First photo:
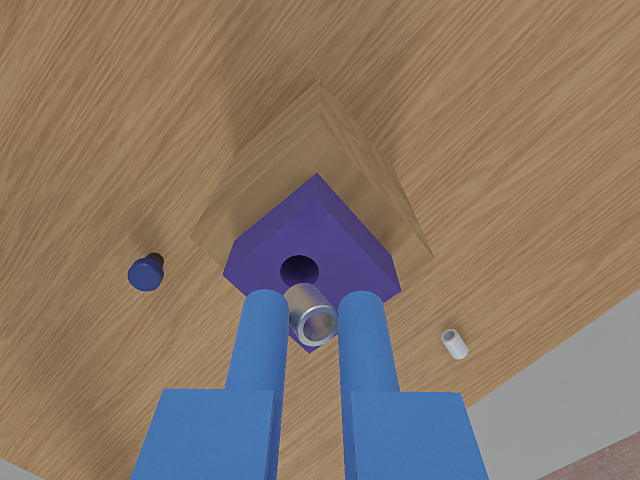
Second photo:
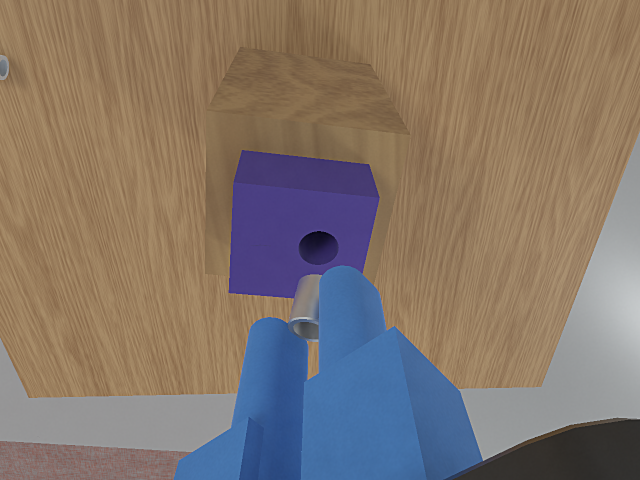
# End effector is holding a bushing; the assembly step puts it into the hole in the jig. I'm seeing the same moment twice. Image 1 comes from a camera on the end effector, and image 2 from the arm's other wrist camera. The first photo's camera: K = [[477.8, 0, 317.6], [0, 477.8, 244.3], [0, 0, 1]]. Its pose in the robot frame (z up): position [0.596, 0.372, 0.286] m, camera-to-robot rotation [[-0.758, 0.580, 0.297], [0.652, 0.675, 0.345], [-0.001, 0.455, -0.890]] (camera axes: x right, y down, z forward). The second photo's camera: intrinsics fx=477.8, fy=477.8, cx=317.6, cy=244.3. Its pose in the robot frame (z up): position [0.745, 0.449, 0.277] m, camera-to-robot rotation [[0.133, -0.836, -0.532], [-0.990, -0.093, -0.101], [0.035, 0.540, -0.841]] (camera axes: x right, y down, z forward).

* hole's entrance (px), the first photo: [299, 272]
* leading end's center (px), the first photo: [301, 302]
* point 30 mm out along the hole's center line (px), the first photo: [295, 323]
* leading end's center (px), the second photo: [319, 287]
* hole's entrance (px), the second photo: [318, 248]
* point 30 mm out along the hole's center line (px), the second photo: [322, 305]
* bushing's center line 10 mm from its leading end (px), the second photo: [313, 315]
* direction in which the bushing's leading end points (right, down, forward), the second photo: [0.19, -0.76, 0.63]
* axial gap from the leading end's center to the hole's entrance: 20 mm
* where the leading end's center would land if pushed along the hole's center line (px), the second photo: [317, 251]
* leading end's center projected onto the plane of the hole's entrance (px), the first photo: [303, 270]
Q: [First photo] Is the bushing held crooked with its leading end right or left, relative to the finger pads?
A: left
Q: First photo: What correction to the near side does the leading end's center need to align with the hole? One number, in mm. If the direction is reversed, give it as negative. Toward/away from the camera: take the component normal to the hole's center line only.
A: -1
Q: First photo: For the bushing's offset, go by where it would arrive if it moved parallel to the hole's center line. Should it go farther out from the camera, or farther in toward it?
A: Farther out from the camera, 1 mm.
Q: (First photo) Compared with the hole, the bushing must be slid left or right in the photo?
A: Left
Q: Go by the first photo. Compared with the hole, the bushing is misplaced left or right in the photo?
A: Right
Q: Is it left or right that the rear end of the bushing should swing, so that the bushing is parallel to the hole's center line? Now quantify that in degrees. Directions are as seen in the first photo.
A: left, 21°
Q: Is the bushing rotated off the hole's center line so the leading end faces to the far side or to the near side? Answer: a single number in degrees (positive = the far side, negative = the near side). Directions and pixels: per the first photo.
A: 6
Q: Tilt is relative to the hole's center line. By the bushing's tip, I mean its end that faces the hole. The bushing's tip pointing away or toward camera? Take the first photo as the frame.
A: away
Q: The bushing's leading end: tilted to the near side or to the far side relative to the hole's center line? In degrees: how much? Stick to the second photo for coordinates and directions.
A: near side, 17°
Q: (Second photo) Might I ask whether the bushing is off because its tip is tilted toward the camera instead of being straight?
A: Yes
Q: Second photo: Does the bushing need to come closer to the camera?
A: Yes.
